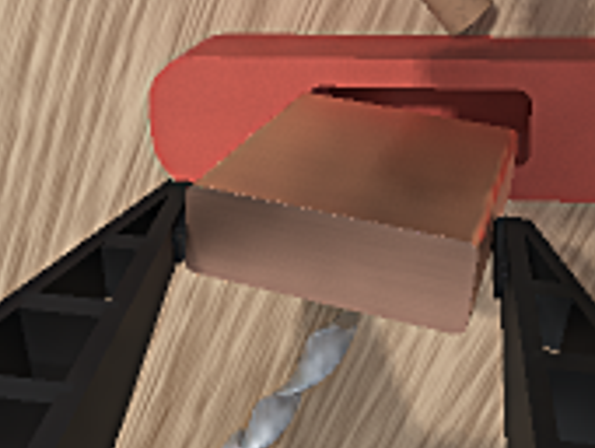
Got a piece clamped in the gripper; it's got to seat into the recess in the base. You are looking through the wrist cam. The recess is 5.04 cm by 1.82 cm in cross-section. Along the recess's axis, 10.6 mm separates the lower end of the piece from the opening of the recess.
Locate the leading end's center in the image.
(401, 145)
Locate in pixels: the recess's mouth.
(418, 126)
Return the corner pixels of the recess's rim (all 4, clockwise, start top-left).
(307, 86), (531, 90), (529, 167), (311, 160)
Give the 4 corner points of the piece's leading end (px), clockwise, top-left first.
(298, 90), (519, 130), (508, 201), (294, 159)
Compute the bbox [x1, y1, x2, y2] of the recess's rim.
[307, 86, 531, 167]
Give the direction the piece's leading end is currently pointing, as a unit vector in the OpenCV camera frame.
[0.27, -0.29, 0.92]
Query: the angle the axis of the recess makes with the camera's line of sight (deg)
20
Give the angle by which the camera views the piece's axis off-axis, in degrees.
25
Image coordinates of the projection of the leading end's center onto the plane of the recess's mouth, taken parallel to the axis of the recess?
(406, 129)
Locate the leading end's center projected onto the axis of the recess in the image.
(413, 142)
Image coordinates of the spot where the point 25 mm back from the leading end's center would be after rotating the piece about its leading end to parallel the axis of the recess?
(387, 190)
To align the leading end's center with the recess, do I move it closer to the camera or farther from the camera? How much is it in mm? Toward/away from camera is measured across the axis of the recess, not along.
1.5 mm closer
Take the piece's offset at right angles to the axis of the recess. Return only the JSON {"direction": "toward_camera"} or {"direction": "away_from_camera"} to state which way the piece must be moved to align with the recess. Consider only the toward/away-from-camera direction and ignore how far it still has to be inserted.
{"direction": "toward_camera"}
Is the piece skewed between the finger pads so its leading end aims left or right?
right
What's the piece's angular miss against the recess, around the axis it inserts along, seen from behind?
7 degrees clockwise
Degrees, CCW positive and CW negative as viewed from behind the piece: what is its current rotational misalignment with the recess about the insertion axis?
-7°
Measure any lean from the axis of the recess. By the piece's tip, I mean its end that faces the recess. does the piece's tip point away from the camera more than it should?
no
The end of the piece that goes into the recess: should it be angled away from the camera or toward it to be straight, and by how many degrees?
Away from the camera, 3°
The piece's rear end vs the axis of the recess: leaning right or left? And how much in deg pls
7° left
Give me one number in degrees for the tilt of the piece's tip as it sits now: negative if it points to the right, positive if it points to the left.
-7°
